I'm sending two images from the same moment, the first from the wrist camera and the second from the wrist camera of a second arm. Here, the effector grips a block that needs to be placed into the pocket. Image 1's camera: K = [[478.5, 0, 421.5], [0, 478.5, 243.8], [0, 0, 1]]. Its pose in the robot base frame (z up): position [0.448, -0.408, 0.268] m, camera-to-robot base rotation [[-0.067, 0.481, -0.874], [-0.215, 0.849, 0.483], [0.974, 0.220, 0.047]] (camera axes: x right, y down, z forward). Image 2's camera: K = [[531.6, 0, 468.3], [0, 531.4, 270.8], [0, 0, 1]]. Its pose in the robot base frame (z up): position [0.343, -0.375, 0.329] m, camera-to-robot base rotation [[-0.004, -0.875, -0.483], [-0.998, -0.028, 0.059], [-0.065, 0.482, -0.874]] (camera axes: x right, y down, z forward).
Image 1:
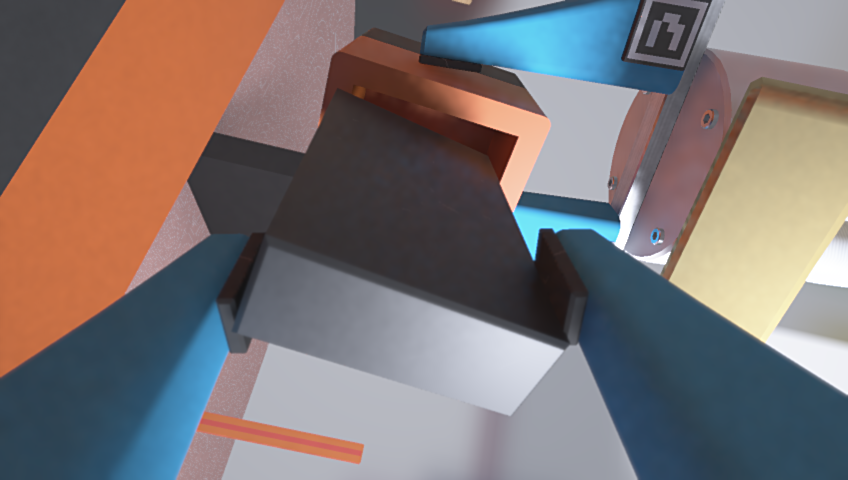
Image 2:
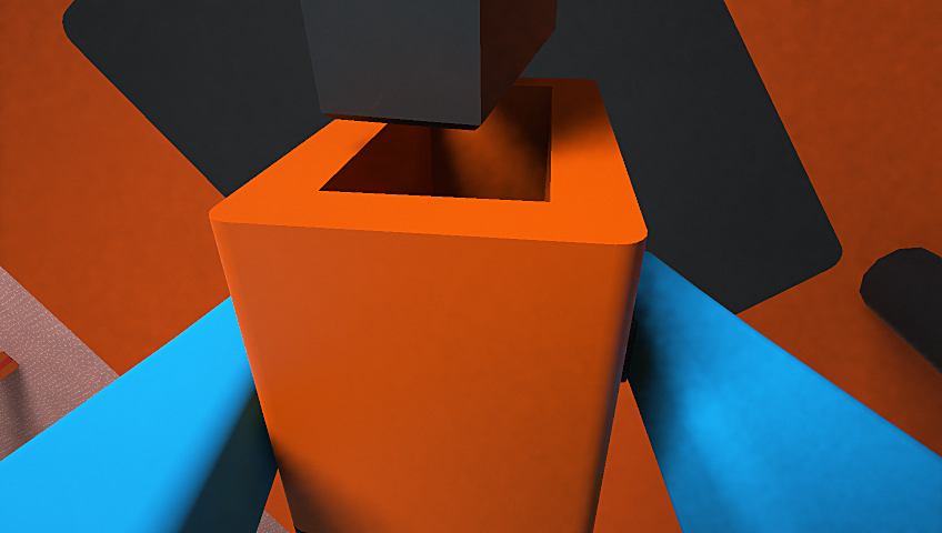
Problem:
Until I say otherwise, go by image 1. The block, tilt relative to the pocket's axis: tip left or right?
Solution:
Left

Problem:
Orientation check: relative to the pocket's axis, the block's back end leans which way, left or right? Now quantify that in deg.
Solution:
Right, 5°

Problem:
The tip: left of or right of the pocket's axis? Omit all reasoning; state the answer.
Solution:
Left

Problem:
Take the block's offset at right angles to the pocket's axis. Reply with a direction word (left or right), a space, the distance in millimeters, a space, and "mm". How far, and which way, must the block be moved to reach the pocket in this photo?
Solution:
right 5.7 mm

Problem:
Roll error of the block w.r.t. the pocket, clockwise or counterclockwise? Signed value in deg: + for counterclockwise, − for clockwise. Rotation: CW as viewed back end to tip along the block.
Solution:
-9

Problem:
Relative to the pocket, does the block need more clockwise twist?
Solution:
No.

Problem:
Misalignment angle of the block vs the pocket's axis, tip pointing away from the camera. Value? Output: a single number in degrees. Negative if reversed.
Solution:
-1

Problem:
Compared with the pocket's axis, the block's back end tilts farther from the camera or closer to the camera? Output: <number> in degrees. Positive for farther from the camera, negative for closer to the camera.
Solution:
1

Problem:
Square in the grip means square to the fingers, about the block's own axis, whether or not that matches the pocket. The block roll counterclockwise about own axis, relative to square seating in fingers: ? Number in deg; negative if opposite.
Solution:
-25
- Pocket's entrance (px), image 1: (427, 145)
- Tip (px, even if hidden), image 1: (403, 149)
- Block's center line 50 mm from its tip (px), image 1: (404, 258)
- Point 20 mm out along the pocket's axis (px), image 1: (423, 172)
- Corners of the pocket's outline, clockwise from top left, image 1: (353, 84), (519, 136), (493, 199), (338, 153)
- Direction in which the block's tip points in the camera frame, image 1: [-0.04, -0.51, 0.86]
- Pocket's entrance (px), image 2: (469, 123)
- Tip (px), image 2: (464, 68)
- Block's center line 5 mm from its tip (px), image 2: (463, 21)
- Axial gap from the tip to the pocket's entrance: 4.8 mm
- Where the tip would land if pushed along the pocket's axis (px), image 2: (464, 110)
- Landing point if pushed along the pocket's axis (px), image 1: (404, 143)

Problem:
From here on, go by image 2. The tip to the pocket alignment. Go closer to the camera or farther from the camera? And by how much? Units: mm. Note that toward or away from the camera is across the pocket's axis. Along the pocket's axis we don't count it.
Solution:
Closer, 5.8 mm

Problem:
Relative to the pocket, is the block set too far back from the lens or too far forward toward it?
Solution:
Too far back from the lens, 5.8 mm.

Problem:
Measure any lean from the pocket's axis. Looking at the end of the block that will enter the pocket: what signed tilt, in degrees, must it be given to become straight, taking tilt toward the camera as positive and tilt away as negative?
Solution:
5°
